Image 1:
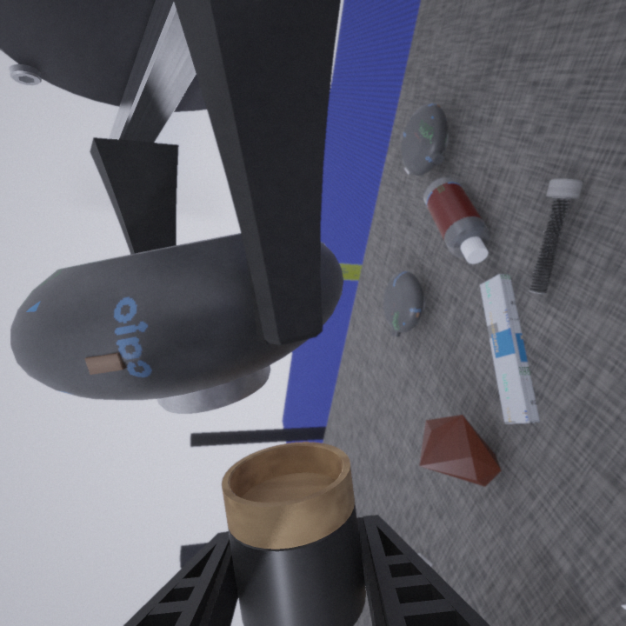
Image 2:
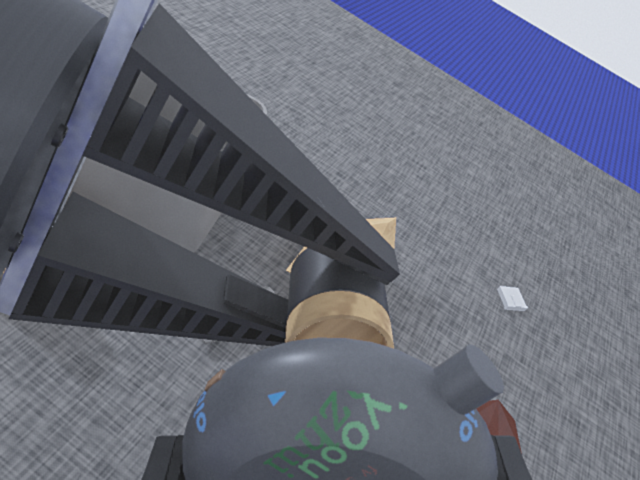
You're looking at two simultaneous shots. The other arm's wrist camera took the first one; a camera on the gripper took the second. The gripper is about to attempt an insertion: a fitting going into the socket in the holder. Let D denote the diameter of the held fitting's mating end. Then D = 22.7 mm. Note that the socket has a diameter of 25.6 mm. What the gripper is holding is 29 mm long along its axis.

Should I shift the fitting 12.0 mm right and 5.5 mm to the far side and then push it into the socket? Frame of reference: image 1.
No. Tilt the fitting's tail end 5.3 degrees right and 8.1 degrees to the far side, pivoting on its leading end. Then make that move, and slide it straight in.
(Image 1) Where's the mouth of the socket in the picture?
(286, 469)
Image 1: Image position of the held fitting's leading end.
(217, 386)
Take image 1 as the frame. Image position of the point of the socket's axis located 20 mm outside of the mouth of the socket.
(274, 383)
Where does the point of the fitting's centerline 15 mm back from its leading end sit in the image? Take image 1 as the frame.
(198, 315)
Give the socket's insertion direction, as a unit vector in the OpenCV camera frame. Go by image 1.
[0.13, 0.99, 0.08]
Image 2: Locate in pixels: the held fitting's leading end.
(341, 395)
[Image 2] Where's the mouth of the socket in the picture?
(339, 352)
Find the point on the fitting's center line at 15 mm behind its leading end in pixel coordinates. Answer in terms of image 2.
(337, 454)
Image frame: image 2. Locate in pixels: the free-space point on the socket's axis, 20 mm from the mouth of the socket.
(341, 419)
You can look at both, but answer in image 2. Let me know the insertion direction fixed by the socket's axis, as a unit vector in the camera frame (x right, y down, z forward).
[0.00, -0.61, 0.79]
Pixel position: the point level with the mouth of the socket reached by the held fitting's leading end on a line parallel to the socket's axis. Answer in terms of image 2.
(338, 318)
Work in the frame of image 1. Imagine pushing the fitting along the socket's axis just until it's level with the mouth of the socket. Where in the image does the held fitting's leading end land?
(233, 493)
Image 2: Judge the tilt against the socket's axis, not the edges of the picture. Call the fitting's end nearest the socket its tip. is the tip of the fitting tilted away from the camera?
yes
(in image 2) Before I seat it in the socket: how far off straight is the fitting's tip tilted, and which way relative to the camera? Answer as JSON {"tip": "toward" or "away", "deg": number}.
{"tip": "away", "deg": 8.3}
